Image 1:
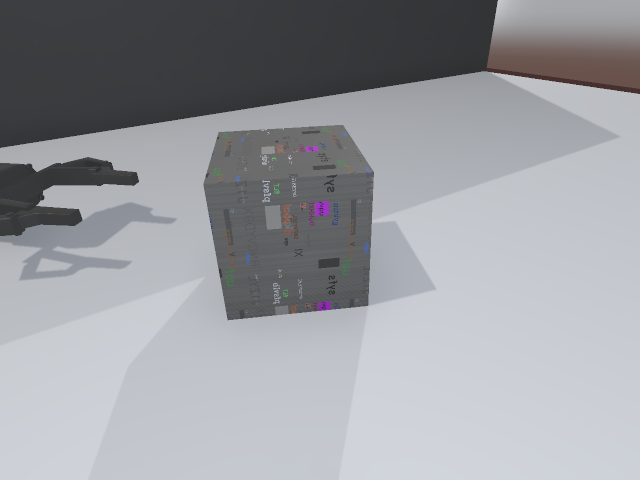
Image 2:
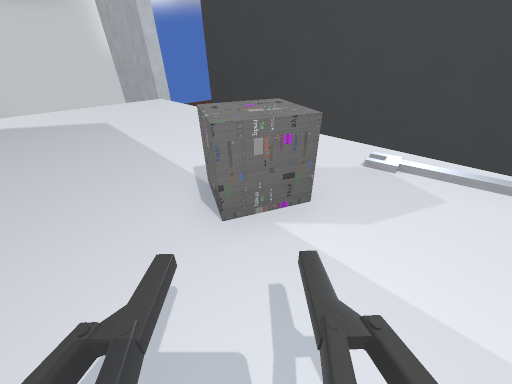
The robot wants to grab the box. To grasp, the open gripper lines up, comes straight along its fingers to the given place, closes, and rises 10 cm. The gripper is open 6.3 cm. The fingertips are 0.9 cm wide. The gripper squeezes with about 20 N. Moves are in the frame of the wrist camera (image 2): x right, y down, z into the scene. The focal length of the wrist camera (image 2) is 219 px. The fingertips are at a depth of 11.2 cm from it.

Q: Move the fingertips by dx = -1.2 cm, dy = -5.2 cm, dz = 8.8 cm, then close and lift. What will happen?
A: It slips out as the fingers close.
